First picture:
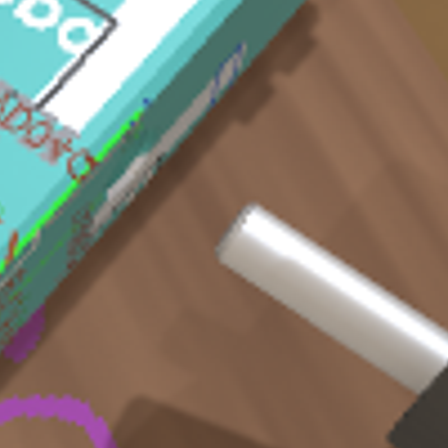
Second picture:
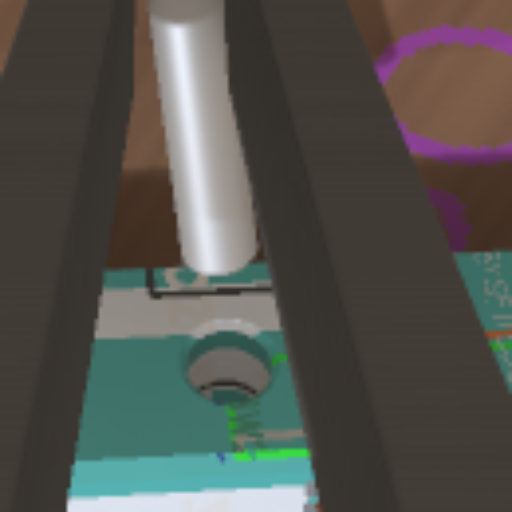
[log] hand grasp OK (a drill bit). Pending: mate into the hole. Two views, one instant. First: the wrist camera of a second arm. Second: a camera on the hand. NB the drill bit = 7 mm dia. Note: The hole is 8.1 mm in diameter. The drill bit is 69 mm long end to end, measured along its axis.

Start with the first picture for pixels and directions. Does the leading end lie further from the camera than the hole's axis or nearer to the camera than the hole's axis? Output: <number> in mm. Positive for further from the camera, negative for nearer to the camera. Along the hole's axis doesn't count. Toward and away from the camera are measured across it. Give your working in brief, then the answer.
The first picture: leading end at (230, 227), hole at (130, 162)
The second picture: leading end at (220, 256), hole at (229, 360)
Let g be the gap along the axis, d the offset away from the first picture's camera, and s the offset downward in the first picture
s ≈ -0.3 mm
In the first picture it looks 12.3 mm out along the axis: 0.97 g + 0.23 d = 12.3
In the second picture it looks -1.2 mm across the axis (right is positive): -0.56 d + 0.83 s = -1.2
Solving: g = 12.3 mm, d = 1.7 mm
Answer: 1.7

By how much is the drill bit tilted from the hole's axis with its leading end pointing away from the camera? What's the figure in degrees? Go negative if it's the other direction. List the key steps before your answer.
If it were straight, the drill bit would be seen about 80° from end-on
It's seen about 94° from end-on
Its tail end leans 94 - 80 = 14° further from the camera, so its leading end points nearer to the camera
Answer: -14
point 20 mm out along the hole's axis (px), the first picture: (289, 271)
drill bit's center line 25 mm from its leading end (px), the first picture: (434, 364)
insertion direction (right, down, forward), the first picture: [-0.76, -0.56, 0.32]
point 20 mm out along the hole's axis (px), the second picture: (234, 206)
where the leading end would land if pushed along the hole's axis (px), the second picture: (217, 349)
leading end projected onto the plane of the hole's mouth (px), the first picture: (135, 162)
